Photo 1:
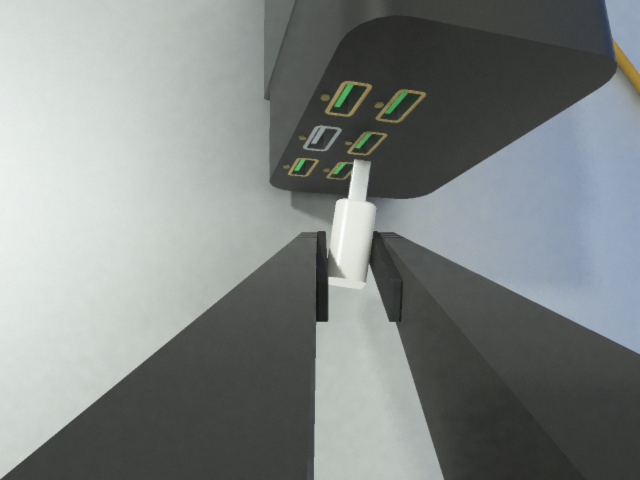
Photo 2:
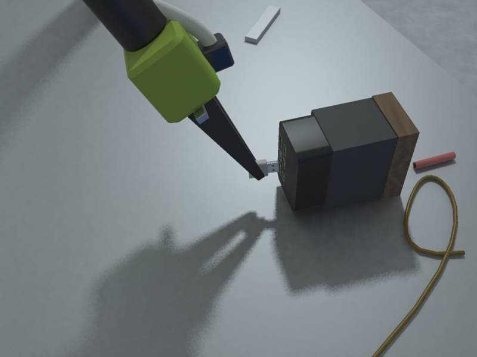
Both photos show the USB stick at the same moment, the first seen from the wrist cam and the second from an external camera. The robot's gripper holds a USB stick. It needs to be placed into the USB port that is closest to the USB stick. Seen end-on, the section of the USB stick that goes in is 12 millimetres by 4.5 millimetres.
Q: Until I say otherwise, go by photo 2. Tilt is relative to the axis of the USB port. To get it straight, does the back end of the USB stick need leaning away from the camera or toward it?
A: Toward the camera

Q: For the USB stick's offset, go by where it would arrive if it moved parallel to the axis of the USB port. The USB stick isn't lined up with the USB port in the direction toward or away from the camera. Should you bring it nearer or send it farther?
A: Nearer

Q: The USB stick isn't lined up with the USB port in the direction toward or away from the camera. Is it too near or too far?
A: Too far

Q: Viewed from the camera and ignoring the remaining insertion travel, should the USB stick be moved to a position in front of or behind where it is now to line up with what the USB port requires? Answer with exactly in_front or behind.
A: in_front

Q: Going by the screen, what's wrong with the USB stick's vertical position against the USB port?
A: It's low

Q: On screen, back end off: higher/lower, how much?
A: Higher, 4.7°

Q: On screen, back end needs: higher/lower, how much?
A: Lower, 4.7°
